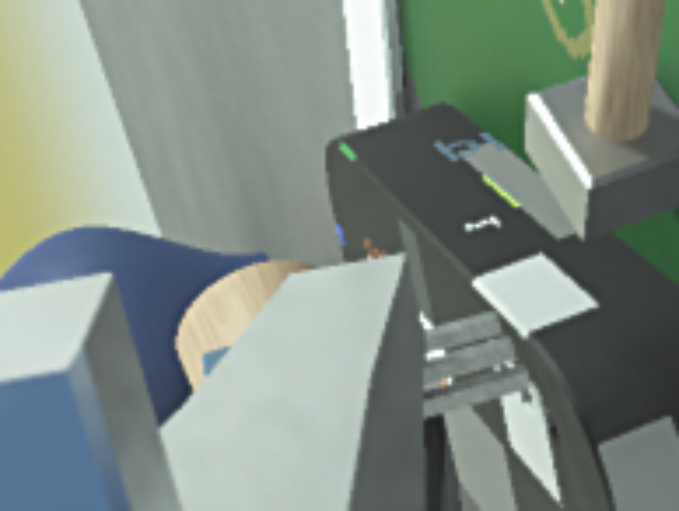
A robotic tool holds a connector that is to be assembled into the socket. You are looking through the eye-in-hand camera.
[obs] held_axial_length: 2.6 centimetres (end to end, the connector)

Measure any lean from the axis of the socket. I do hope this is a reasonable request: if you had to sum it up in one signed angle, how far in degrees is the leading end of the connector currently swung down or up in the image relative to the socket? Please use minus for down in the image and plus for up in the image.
-5°
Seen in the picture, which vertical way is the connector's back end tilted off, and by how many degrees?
Up, 5°
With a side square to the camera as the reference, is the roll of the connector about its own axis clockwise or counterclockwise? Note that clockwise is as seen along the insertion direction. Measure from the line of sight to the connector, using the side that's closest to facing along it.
clockwise
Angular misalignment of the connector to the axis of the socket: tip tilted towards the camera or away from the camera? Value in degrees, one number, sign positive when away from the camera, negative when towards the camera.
-8
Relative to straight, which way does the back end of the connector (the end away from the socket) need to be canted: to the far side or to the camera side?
Camera side
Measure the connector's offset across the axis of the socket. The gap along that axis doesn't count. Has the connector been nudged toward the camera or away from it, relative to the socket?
Toward it
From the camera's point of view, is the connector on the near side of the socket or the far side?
The near side.
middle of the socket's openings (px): [526, 398]
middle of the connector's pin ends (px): [512, 347]
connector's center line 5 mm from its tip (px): [455, 363]
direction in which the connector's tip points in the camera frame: [0.96, -0.23, 0.15]
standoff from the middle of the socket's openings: 2 mm
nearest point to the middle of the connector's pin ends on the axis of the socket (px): [504, 407]
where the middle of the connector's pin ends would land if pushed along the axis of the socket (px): [535, 339]
